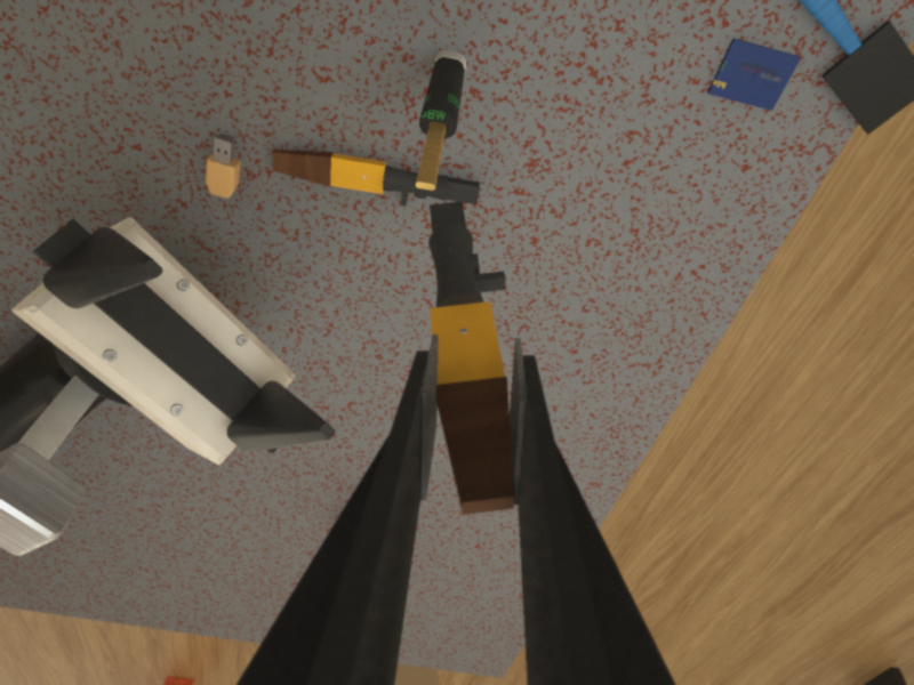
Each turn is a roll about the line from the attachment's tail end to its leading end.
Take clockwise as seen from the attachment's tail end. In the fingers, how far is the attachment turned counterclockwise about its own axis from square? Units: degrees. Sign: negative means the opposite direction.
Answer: 5
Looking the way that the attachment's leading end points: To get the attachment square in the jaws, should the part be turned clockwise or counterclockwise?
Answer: Clockwise
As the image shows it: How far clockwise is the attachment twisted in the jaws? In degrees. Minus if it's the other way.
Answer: -5
